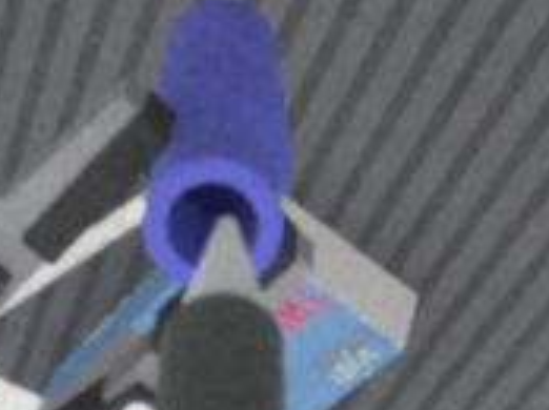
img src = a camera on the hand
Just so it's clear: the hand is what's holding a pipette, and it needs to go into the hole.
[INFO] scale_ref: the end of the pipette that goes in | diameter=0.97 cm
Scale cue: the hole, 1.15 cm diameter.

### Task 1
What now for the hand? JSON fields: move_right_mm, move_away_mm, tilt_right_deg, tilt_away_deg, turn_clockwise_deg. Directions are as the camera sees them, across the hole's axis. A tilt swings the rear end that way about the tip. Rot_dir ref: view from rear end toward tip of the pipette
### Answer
{"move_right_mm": -1.7, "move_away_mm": 7.5, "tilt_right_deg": 0, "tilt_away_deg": -9, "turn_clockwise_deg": 0}
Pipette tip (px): (227, 224)
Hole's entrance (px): (212, 227)
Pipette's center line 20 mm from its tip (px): (223, 323)
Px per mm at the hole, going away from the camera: 7.9
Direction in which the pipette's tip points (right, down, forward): [0.00, -0.61, 0.79]
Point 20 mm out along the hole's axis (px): (208, 287)
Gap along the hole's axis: 20.9 mm
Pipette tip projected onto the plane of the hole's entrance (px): (228, 167)
